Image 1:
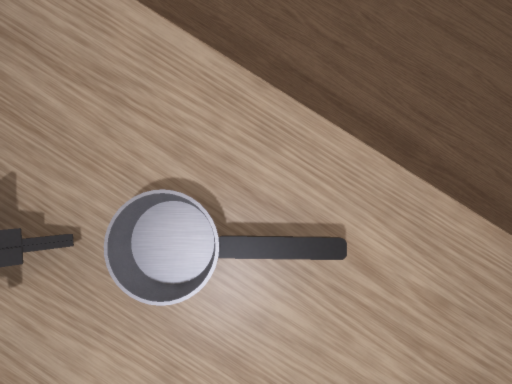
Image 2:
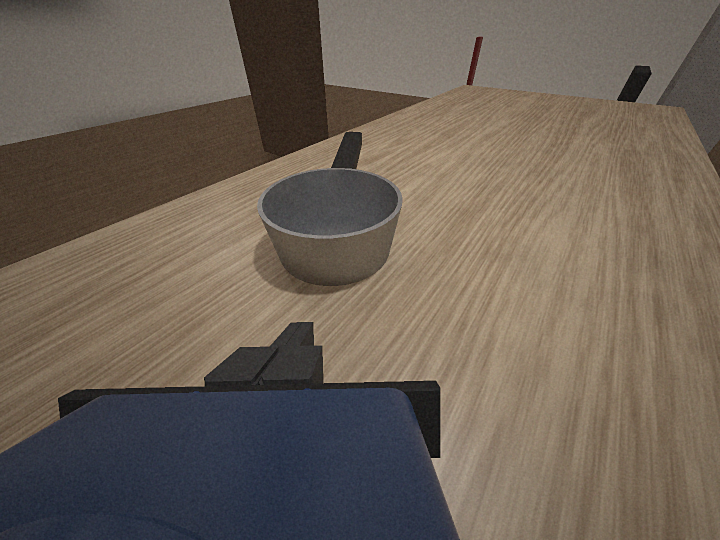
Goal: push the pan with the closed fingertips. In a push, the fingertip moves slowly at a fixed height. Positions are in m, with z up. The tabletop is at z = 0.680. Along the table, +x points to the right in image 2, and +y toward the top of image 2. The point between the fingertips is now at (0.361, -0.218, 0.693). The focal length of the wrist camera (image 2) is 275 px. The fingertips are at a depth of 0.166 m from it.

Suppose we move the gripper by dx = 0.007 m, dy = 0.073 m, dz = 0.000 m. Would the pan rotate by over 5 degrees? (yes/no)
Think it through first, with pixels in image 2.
The push goes from (303, 340) to (325, 261).
In image 2, it goes mostly up.
The center of mass is at (335, 221). Projected to the push's height, it's at (336, 228).
The push's line passes through the center of mass.
Pushing up, through the center of mass, slides it with almost no turn.
Answer: no
